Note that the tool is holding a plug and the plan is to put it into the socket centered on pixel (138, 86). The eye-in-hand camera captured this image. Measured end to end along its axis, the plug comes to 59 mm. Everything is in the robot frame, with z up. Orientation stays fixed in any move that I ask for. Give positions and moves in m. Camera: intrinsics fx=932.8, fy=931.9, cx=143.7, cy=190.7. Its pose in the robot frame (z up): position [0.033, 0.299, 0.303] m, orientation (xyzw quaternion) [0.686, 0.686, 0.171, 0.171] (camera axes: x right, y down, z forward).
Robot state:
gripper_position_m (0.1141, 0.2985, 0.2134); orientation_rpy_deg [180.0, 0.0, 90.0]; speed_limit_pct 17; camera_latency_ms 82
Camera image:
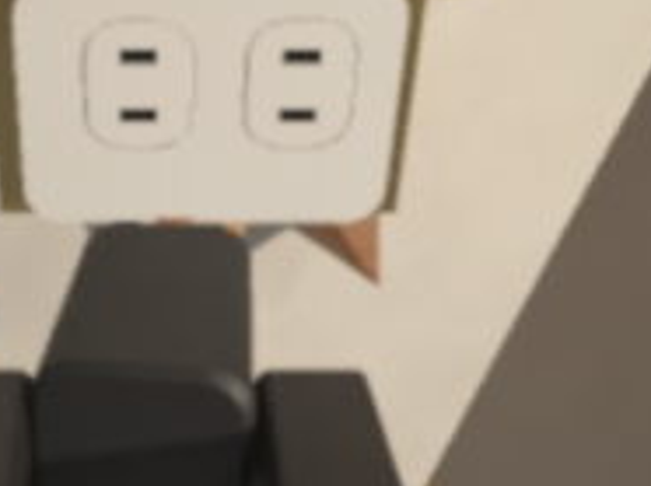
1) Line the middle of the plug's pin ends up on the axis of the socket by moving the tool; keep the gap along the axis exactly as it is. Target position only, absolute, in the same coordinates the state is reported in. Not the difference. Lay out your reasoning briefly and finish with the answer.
Now at (0.1141, 0.2985, 0.2134)
Move by (-0.0160, -0.0064, 0.0000)
x: 0.1141 - 0.0160 = 0.0981
y: 0.2985 - 0.0064 = 0.2921
z: 0.2134 + 0.0000 = 0.2134
So: (0.0981, 0.2921, 0.2134)
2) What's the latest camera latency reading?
82 ms
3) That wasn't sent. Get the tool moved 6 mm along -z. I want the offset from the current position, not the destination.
(0.0000, 0.0000, -0.0060)
